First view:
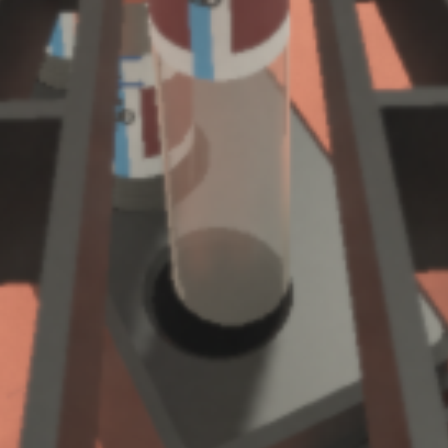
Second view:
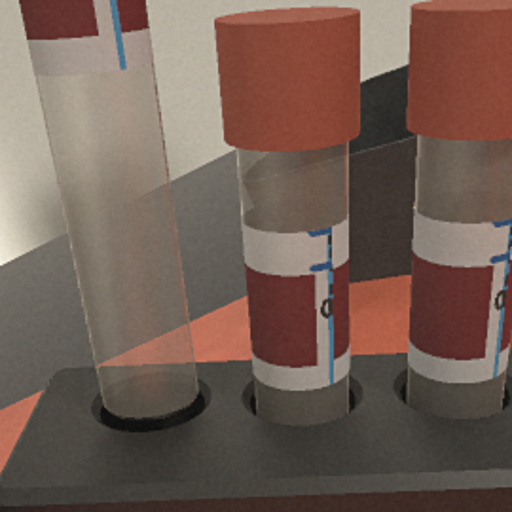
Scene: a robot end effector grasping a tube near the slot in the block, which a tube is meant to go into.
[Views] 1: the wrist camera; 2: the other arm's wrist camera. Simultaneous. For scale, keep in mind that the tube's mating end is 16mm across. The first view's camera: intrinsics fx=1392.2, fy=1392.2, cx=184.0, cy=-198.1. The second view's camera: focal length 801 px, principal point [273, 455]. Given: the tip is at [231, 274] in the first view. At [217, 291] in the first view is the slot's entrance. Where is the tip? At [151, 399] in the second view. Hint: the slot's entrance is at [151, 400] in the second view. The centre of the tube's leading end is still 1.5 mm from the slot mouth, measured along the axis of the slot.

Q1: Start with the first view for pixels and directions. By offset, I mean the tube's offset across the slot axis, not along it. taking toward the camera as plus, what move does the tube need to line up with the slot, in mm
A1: +2 mm
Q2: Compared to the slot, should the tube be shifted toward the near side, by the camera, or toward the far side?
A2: Toward the near side, 2 mm.
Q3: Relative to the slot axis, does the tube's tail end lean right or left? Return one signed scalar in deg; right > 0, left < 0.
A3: -1
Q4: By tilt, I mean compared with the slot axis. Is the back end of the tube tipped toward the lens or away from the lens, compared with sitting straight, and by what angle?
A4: Toward the lens, 2°
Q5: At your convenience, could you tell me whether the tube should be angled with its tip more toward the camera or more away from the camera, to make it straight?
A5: Toward
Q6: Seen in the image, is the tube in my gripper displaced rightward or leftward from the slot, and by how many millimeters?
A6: Rightward, 2 mm
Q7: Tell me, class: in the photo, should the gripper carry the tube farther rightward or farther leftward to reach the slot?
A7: It should carry it farther leftward.
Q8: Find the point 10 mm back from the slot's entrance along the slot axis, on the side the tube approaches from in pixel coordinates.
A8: [217, 247]
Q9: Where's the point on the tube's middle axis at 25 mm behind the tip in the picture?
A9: [226, 163]
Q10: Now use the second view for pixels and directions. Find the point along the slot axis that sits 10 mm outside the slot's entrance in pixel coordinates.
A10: [143, 347]
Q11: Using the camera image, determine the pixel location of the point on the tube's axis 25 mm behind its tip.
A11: [126, 254]
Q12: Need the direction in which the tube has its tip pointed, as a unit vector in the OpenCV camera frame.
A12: [0.07, 0.85, 0.52]
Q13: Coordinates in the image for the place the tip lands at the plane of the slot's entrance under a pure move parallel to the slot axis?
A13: [153, 407]
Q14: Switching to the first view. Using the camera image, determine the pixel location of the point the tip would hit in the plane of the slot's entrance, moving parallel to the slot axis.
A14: [231, 281]
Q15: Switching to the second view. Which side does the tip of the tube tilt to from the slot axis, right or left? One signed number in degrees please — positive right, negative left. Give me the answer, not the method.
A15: 1
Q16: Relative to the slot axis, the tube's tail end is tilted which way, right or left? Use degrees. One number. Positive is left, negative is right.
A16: 1
